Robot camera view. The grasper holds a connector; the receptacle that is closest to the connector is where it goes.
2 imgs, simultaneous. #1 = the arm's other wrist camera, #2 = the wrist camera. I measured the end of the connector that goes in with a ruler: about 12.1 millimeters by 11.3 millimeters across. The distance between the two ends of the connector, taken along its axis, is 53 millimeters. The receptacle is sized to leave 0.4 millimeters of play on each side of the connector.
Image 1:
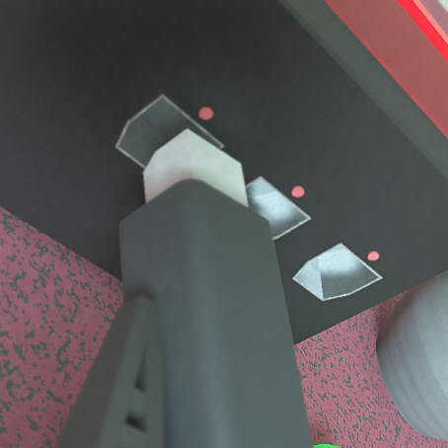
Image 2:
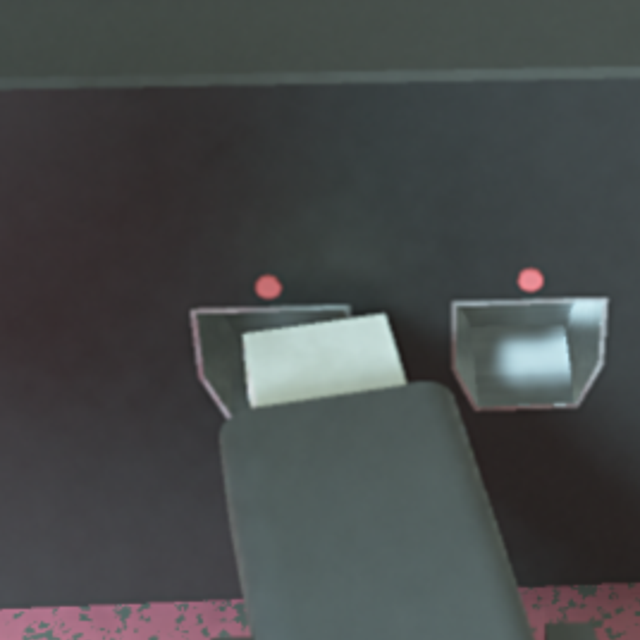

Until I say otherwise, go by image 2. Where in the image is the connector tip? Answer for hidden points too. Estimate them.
(317, 372)
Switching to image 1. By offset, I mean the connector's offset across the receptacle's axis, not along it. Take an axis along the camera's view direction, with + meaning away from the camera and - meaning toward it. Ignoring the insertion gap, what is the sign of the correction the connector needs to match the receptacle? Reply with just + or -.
-
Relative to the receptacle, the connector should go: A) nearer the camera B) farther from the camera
A
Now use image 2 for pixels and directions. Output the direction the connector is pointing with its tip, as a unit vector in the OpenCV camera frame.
[-0.26, -0.65, 0.71]
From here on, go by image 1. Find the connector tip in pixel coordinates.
(188, 164)
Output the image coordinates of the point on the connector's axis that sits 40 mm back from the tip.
(218, 405)
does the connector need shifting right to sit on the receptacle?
no
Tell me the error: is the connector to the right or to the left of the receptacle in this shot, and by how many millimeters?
To the right, 4 millimeters
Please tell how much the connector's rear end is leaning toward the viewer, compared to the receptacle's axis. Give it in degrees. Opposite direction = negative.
-6.8
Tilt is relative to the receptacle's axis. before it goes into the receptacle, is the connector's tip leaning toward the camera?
yes
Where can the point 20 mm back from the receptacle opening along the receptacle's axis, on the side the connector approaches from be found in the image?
(158, 236)
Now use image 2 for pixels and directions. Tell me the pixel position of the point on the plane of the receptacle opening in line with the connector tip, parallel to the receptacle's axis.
(317, 349)
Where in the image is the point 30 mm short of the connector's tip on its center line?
(383, 627)
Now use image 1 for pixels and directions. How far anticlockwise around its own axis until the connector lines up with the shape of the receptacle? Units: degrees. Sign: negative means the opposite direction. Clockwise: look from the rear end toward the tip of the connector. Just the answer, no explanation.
0.0
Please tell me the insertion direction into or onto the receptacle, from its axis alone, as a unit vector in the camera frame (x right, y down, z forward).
[-0.01, -0.74, 0.67]
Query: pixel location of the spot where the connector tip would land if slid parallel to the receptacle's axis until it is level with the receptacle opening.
(188, 151)
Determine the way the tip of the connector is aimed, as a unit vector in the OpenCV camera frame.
[-0.13, -0.81, 0.57]
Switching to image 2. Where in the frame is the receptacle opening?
(275, 363)
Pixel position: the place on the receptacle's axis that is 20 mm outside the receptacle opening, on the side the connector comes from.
(269, 525)
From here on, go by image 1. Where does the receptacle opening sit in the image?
(165, 142)
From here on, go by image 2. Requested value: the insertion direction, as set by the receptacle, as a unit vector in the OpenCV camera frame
[-0.08, -0.67, 0.74]
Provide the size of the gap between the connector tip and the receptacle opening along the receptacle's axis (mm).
3 mm
